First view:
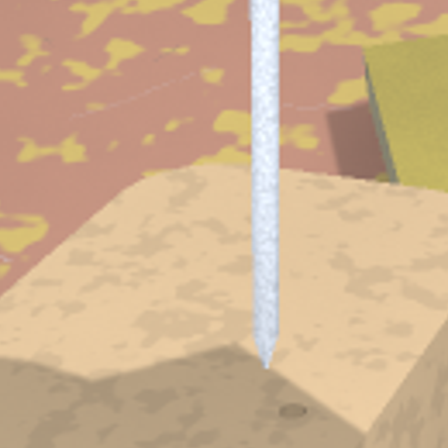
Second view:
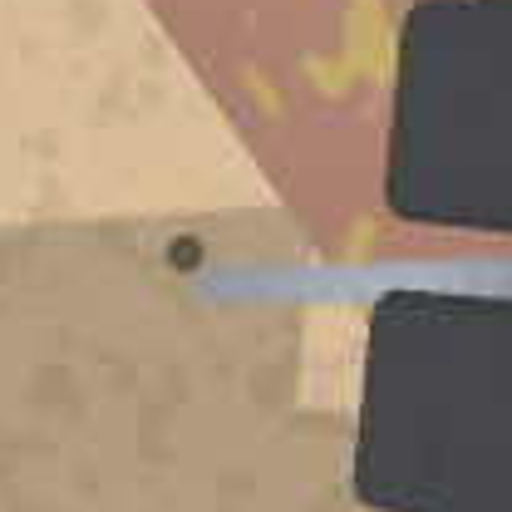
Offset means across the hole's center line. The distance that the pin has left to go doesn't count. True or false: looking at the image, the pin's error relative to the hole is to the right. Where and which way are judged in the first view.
False

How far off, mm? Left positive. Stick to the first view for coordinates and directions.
2.3 mm

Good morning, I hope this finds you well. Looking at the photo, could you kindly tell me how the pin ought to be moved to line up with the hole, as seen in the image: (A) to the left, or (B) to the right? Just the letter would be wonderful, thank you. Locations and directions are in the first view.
B

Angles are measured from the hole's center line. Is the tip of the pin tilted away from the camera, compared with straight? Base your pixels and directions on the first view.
No

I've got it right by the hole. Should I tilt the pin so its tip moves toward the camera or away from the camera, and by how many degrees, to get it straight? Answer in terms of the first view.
Tip away from the camera, 2°

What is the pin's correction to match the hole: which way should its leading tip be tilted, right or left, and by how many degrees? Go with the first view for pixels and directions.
Right, 3 degrees

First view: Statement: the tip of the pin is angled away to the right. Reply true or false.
false
